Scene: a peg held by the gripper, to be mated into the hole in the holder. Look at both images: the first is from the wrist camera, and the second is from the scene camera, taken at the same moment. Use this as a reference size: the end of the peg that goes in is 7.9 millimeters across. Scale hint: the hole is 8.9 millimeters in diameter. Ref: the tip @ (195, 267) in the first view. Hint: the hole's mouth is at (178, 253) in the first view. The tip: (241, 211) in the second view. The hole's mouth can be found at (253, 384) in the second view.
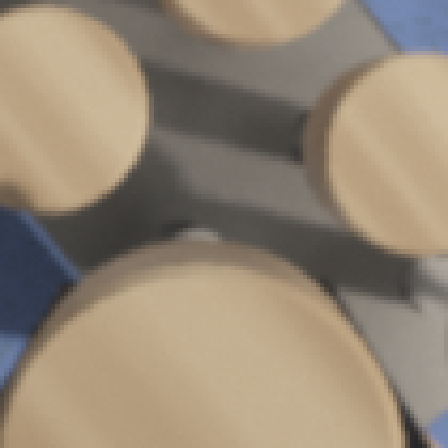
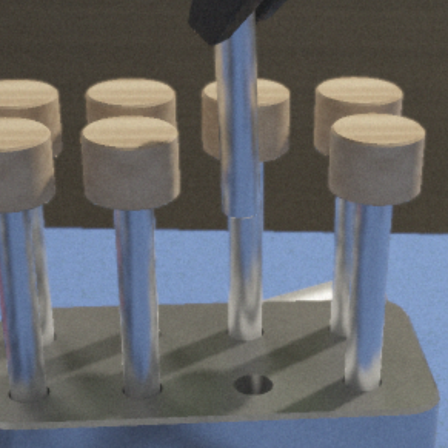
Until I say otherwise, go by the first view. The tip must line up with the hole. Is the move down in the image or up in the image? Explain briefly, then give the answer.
Tip at (195, 267), hole at (178, 253)
Gap along the axis ≈ 40.9 mm
Pushed straight in, it lands at (175, 232)
Its miss has a component of 21.2 px up in the image
Scale that way ≈ 7.41 px/mm
Offset = 21.2 / 7.41 = 2.9 mm
=> down

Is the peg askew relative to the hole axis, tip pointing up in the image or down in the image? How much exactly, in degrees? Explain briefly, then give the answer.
Tip at (195, 267)
50 mm back along its center line: (196, 353)
If it were straight, that would be at (243, 352)
The difference has a component of 0.5 px down in the image
At about 14.63 px/mm, that's 0.5 / 14.63 = 0.0 mm
Its back end leans asin(0.0 / 50) = 0° that way
=> 0°
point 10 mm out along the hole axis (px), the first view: (182, 262)
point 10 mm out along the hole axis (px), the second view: (253, 345)
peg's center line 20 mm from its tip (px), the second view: (238, 118)
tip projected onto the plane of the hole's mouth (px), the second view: (241, 381)

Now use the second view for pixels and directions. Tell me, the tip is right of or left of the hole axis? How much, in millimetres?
2.6 mm left
